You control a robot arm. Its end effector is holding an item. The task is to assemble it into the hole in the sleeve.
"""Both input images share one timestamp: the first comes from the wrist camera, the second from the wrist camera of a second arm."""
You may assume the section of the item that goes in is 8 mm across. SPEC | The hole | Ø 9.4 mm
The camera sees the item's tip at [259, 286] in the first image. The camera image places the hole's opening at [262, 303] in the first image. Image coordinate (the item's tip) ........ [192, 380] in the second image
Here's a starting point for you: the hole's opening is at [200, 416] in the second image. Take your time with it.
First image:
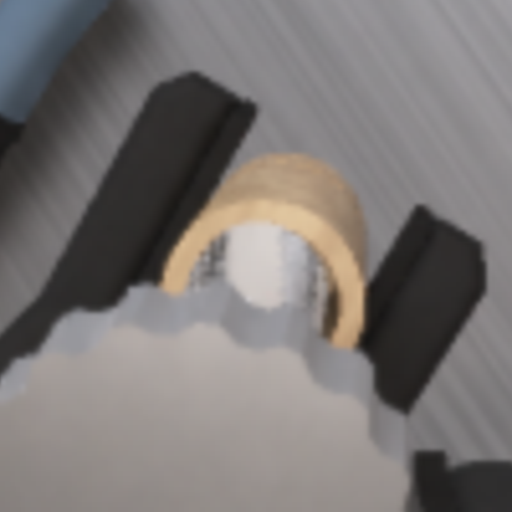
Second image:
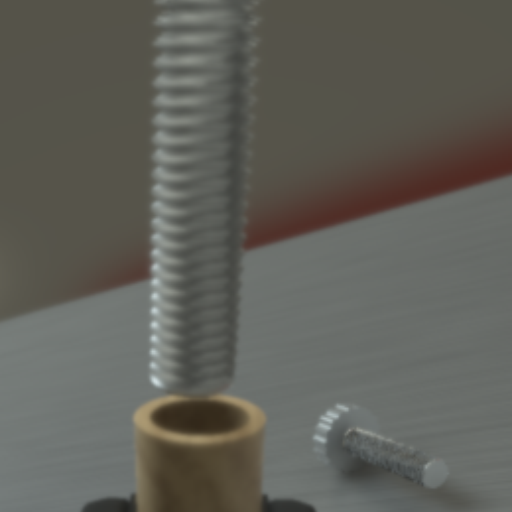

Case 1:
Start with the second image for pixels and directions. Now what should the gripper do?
Tilt the item's tail end 2 deg to the left and 6 deg away from the viewer, pivoting on its tip. Move the item 1 mm to the right and 1 mm toward the viewer. Then push it straight in.
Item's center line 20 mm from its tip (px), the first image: [229, 387]
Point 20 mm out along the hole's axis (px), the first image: [242, 360]
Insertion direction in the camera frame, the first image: [0.03, -0.26, 0.96]
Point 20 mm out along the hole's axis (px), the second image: [201, 183]
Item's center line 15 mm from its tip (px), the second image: [199, 211]
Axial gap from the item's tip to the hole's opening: 3 mm
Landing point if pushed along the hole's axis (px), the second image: [192, 411]
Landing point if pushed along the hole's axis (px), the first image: [262, 279]
